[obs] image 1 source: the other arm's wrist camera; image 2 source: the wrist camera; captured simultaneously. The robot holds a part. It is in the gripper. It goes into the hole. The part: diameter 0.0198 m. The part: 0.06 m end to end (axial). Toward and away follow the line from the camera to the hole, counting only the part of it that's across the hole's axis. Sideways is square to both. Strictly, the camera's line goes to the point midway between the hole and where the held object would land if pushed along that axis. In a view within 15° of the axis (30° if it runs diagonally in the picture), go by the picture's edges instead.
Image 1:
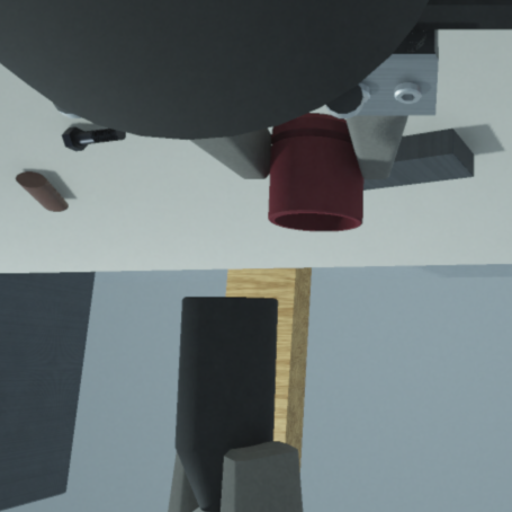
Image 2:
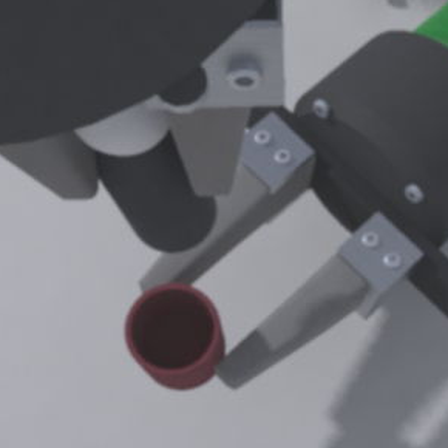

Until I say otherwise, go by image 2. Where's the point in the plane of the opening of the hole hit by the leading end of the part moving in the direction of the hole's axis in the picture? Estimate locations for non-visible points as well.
(183, 243)
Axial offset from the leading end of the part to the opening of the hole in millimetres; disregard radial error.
20.5 mm
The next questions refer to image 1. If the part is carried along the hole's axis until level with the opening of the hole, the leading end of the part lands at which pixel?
(236, 205)
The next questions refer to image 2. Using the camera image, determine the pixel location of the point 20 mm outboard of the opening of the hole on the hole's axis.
(161, 307)
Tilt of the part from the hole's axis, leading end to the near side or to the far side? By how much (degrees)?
0.8° to the far side
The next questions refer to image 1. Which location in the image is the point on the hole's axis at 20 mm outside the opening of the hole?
(313, 301)
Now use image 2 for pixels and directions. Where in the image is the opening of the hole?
(172, 328)
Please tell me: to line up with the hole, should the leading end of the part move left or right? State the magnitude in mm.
10.6 mm left
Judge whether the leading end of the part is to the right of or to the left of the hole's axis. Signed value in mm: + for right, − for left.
10.6
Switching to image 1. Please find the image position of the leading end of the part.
(231, 297)
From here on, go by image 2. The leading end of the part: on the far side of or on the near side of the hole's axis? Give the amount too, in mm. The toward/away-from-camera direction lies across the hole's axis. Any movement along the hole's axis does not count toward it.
19.7 mm to the far side
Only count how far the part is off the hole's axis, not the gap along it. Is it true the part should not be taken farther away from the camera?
Yes
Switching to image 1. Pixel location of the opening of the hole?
(316, 222)
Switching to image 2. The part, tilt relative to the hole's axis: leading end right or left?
Right
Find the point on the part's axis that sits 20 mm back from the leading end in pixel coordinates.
(156, 176)
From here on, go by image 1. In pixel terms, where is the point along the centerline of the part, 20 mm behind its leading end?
(227, 391)
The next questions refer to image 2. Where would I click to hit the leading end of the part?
(173, 212)
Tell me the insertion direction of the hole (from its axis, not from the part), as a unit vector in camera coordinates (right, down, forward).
[-0.03, 0.24, 0.97]
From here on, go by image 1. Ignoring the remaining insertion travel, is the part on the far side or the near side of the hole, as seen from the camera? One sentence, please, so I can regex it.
It is on the near side.
